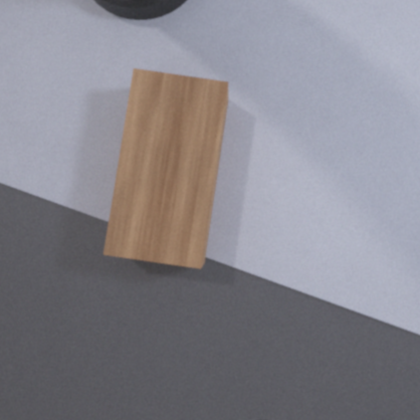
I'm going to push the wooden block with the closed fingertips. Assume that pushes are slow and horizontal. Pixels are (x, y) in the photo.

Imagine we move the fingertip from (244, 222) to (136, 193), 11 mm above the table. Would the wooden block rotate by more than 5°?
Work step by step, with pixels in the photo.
In the photo, it goes mostly left.
The center of mass is at (170, 170).
The push's line passes below the center of mass.
Pushing left, below the center of mass, turns it clockwise.
Answer: Yes.
